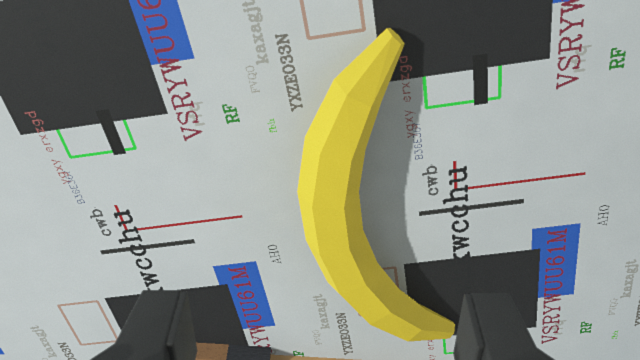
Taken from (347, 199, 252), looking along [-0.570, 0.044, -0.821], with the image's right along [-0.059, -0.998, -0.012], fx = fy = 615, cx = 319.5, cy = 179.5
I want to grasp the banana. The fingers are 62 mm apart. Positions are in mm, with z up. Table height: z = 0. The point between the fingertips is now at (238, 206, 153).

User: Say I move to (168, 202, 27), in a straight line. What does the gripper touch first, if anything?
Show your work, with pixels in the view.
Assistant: Path of the gripper's tip: (325, 322) to (342, 219)
Height above the table: 153 mm to 27 mm
Nothing is in the way.
Answer: Nothing
